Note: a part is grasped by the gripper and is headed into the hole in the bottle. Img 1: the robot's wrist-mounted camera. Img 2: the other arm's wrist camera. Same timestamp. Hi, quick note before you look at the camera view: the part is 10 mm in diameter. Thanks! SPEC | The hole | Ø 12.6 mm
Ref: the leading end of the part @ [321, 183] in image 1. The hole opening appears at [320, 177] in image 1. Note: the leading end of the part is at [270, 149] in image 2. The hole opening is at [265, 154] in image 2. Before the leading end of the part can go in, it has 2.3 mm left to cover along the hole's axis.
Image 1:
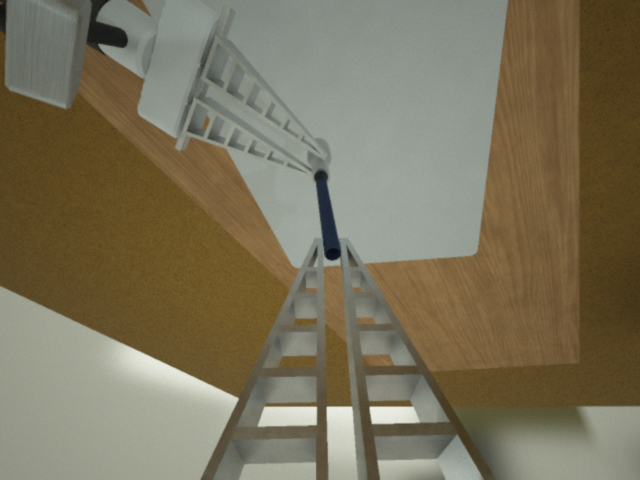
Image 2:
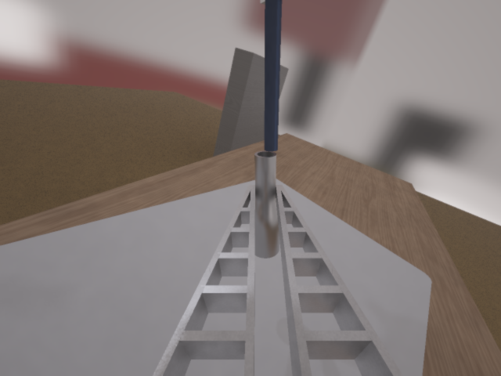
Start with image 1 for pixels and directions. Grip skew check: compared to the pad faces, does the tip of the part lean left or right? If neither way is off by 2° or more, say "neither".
left
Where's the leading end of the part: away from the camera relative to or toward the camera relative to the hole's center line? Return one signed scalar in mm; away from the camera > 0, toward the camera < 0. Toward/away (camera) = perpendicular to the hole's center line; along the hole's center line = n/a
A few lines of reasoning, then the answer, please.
Image 1: tip at [321, 183], hole at [320, 177]
Image 2: tip at [270, 149], hole at [265, 154]
Let g be the gap along the axis, d the offset away from image 1's camera, and s the offset to the right in image 1
s ≈ -0.1 mm
In image 1 it looks 5.6 mm out along the axis: 0.35 g + 0.94 d = 5.6
In image 2 it looks 3.1 mm out along the axis: 0.95 g + 0.19 d + 0.24 s = 3.1
Solving: g = 2.3 mm, d = 5.1 mm
Answer: 5.1
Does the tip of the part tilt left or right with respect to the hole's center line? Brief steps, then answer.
Tip at [321, 183]
50 mm back along its center line: [325, 210]
If it were straight, that would be at [323, 209]
The difference has a component of 2.0 px right
At about 1.36 px/mm, that's 2.0 / 1.36 = 1.5 mm
Its rear end leans asin(1.5 / 50) = 2° that way, so its tip points left
Answer: left
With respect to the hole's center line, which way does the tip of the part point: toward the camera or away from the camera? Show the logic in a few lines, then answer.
If it were straight, the part would be seen about 22° from end-on
It's seen about 23° from end-on
Its rear end leans 23 - 22 = 1° away from the camera, so its tip points toward the camera
Answer: toward
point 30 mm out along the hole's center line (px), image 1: [322, 190]
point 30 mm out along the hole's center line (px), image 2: [265, 111]
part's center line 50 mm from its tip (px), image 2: [272, 74]
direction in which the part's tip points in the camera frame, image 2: [0.01, 0.92, 0.40]
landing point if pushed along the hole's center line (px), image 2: [270, 152]
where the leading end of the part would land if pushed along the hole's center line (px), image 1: [321, 182]
